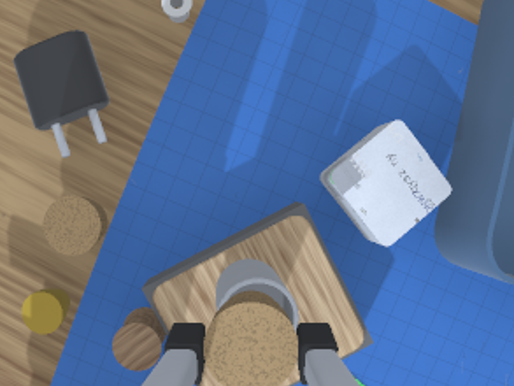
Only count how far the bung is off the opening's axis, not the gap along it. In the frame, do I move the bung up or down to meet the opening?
down

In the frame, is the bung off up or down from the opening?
up

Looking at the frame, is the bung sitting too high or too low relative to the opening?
Too high

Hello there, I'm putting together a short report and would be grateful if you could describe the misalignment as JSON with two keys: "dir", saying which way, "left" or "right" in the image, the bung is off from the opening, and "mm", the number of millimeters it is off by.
{"dir": "left", "mm": 3.3}

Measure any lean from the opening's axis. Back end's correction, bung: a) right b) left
a

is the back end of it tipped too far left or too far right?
left
